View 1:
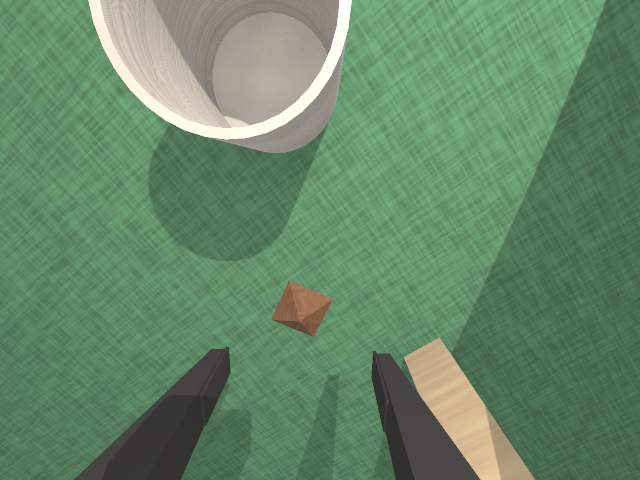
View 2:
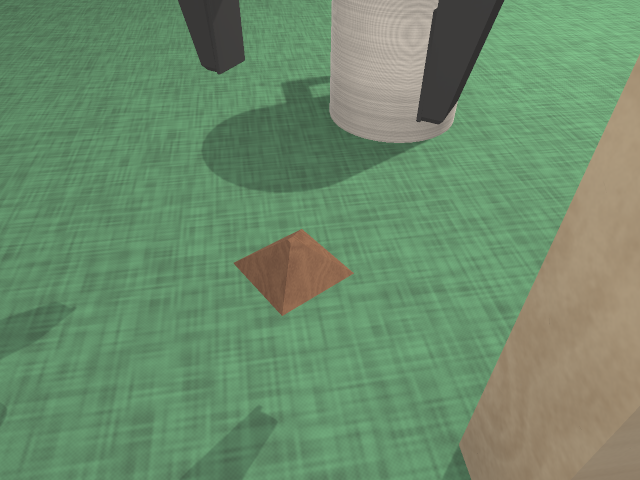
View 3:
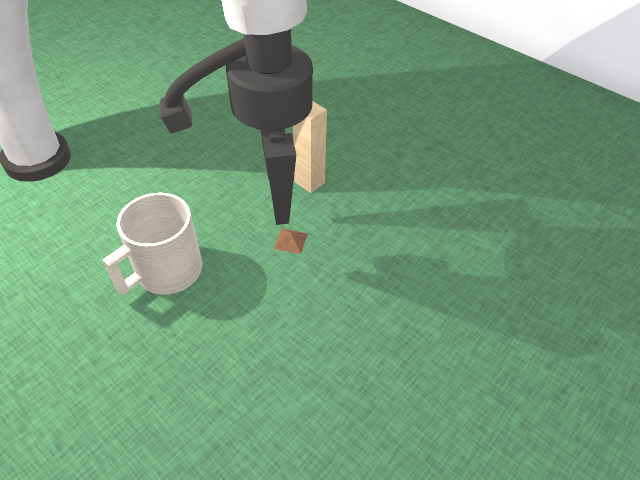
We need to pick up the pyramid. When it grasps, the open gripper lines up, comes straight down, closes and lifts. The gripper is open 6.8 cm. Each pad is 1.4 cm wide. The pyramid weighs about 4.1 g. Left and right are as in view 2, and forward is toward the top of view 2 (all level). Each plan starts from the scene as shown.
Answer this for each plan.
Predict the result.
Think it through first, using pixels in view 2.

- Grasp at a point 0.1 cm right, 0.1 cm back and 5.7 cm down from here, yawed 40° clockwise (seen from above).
Open fingertips: (294, 183) and (358, 288)
Their height above the table: 1.5 cm
Way in: clear.
Between the pads: nothing. They close 0.3 cm short of it.
Answer: The fingers miss it, and close on air.

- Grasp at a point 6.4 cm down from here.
Open fingertips: (251, 214) and (398, 267)
Their height above the table: 0.8 cm
Way in: clear.
The fingers overlap it by 0.4 cm from their tips.
They meet a corner or a slope.
That's too steep for friction to hold.
Answer: It slips out of the fingers as they lift.
